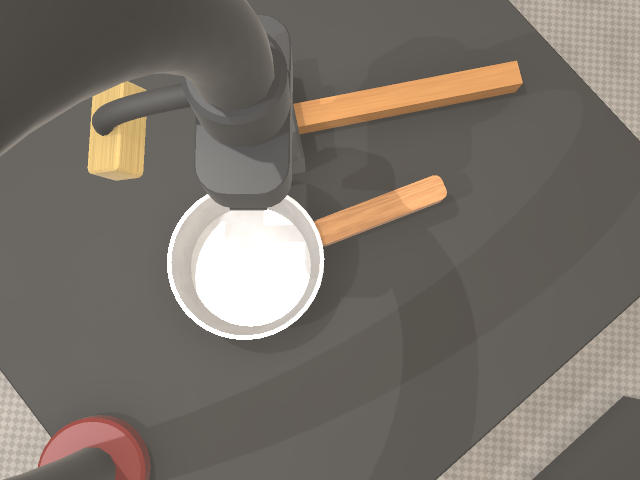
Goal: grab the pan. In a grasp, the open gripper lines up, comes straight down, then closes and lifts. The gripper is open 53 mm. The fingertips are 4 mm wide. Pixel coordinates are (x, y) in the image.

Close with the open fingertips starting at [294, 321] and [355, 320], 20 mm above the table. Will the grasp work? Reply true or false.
false
